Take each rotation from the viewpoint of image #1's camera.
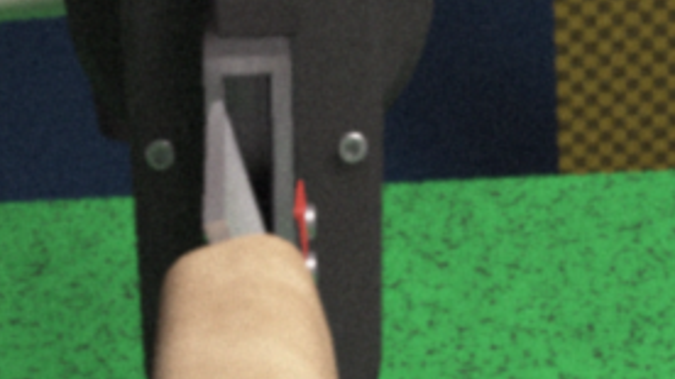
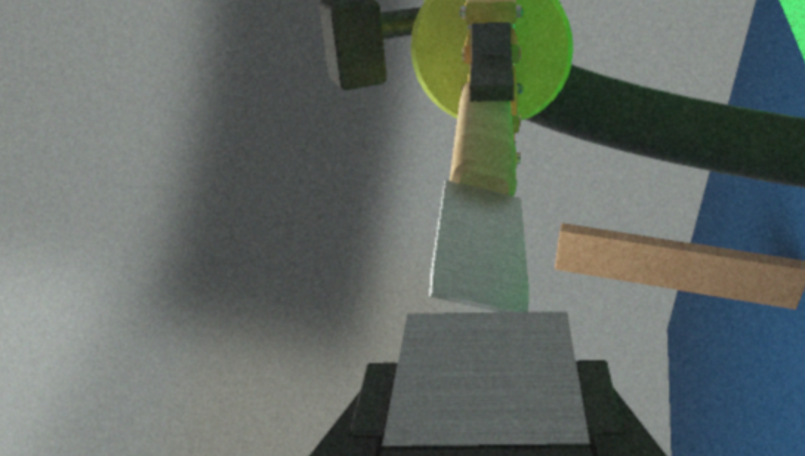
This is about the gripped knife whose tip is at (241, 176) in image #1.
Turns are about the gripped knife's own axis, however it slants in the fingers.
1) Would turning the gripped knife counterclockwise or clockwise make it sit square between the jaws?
Clockwise
